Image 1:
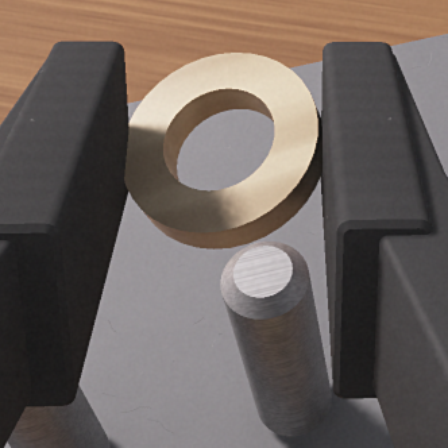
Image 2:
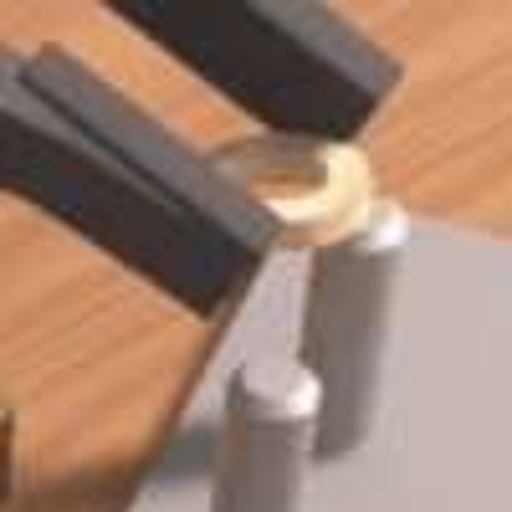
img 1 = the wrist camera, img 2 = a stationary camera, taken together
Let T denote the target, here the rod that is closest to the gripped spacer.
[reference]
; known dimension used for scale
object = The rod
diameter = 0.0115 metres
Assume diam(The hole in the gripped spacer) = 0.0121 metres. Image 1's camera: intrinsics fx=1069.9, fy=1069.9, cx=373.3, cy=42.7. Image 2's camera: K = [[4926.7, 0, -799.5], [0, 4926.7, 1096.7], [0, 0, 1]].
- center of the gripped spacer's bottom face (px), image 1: (230, 157)
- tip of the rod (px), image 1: (262, 271)
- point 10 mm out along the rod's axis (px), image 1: (252, 226)
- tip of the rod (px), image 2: (273, 377)
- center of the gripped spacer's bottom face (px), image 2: (278, 208)
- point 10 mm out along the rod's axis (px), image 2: (281, 317)
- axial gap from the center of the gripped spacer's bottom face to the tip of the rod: 26.5 mm
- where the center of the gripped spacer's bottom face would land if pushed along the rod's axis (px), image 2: (257, 370)
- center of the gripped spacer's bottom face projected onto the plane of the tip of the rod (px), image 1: (262, 286)

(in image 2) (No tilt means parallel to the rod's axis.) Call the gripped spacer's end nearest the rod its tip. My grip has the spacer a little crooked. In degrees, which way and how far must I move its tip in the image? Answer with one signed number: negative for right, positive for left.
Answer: 5°

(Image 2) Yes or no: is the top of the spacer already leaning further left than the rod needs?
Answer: yes

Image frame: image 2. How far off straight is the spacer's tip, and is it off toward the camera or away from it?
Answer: 11°, toward the camera

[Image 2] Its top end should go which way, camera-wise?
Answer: Toward the camera.

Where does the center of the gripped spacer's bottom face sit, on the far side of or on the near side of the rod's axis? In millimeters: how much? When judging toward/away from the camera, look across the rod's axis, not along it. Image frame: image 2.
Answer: 1.0 mm to the far side
